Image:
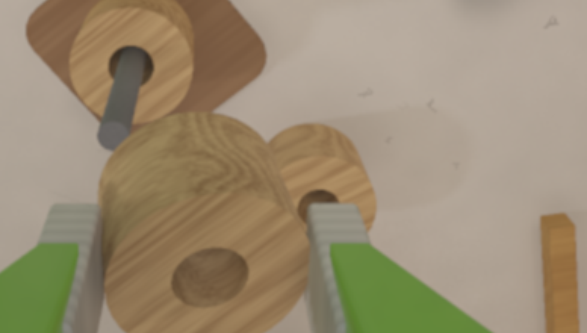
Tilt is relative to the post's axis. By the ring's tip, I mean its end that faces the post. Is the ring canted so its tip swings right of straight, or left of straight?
Left
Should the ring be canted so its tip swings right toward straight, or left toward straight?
Right
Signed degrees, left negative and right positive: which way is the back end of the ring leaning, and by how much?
+11°
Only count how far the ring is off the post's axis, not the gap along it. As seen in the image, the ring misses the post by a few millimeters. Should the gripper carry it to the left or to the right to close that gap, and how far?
To the left, 15.2 mm
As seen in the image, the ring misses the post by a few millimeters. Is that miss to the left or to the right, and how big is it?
To the right, 15.2 mm
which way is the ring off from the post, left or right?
right
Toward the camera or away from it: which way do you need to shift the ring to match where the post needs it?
Away
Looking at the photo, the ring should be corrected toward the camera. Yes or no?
No
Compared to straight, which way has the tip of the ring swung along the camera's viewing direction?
Toward the camera
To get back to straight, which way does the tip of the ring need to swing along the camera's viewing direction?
Away from the camera
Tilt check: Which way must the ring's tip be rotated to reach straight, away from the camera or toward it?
The tip must be rotated 8° away from the camera.
